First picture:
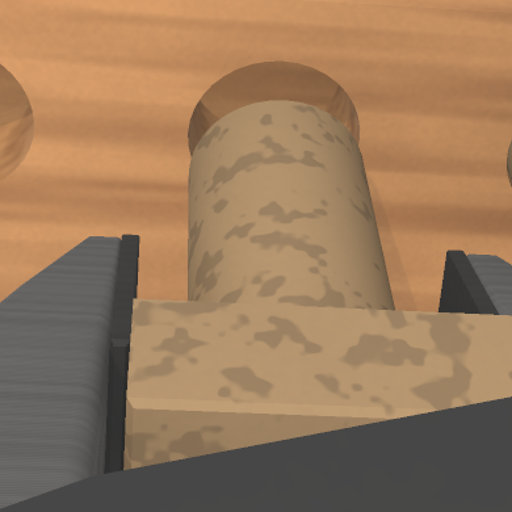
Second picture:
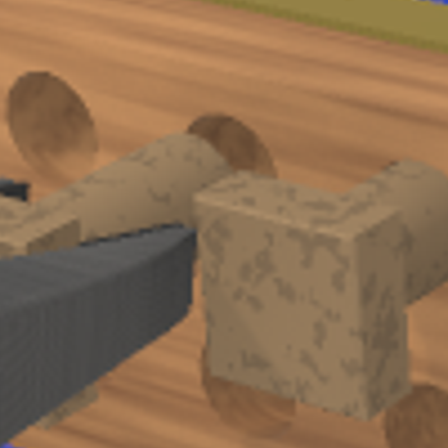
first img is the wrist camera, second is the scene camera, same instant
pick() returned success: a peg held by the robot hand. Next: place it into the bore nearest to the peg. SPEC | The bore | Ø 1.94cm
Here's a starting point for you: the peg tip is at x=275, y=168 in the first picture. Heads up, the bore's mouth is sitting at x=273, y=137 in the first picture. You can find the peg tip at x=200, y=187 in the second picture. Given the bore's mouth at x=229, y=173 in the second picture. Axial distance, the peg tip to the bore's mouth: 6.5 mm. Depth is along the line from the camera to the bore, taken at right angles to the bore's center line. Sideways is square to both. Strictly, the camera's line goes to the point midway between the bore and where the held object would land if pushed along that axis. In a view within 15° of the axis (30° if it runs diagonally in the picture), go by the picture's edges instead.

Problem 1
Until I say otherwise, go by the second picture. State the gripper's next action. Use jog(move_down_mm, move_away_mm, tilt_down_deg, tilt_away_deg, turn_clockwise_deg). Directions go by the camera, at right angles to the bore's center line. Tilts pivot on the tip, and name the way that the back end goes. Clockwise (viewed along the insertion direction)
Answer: jog(0.1, -0.2, 0, 0, 0)
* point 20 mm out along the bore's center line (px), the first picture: x=285, y=244
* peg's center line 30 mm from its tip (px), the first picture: x=294, y=359
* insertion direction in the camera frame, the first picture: [-0.02, -0.55, 0.83]
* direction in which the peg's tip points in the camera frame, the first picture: [-0.02, -0.55, 0.83]
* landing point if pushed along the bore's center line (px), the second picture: x=228, y=172
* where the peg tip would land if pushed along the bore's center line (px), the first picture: x=272, y=137
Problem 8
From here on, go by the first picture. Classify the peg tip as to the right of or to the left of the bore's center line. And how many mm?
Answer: left, 0.2 mm
